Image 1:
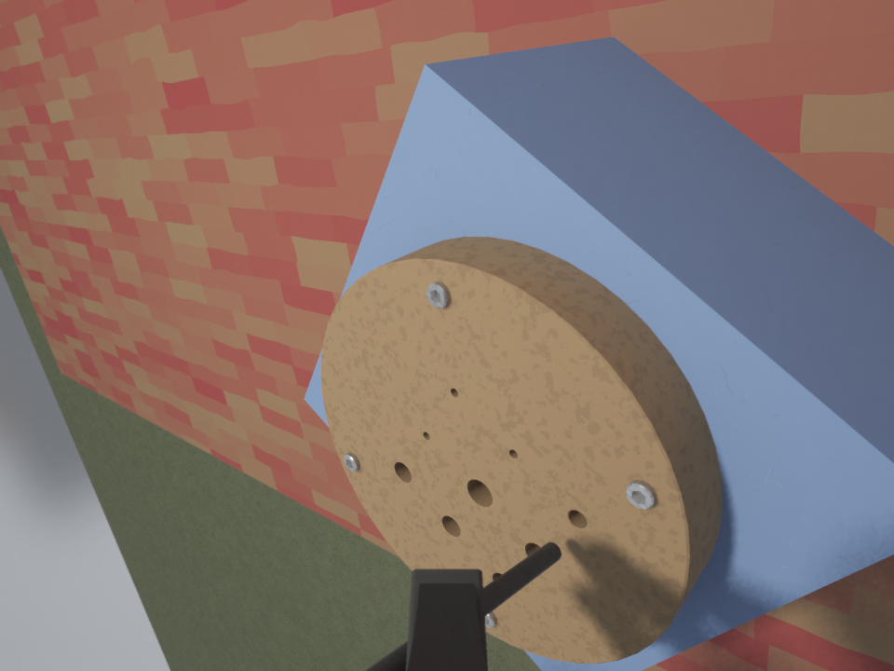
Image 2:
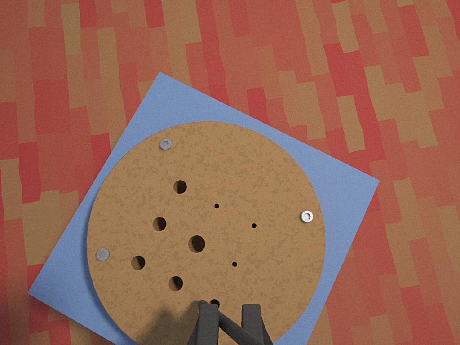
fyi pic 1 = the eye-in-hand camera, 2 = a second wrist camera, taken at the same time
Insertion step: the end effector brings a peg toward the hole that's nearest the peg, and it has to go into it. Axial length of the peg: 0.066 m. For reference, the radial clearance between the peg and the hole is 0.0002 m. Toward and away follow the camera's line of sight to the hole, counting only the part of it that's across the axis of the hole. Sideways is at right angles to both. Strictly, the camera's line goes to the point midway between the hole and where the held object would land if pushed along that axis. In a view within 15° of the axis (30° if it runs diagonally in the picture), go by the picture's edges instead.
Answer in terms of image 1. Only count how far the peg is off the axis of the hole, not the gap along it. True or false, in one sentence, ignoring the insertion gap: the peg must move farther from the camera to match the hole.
False, it must not move farther from the camera.

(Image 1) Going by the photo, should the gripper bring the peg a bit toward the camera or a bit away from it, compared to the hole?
A bit toward the camera, 5.0 mm.

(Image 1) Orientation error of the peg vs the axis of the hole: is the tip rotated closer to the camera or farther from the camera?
farther

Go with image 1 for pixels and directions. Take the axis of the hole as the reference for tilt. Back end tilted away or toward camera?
toward
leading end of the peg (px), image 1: (552, 551)
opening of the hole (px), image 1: (577, 519)
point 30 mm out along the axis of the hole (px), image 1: (495, 612)
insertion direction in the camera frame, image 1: [0.64, -0.38, 0.67]
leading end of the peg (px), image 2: (202, 304)
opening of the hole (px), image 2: (214, 304)
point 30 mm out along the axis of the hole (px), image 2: (210, 322)
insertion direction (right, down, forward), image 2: [0.00, 0.18, 0.98]
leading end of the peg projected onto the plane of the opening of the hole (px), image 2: (203, 301)
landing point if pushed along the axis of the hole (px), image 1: (569, 532)

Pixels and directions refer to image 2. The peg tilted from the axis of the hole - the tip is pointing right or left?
left
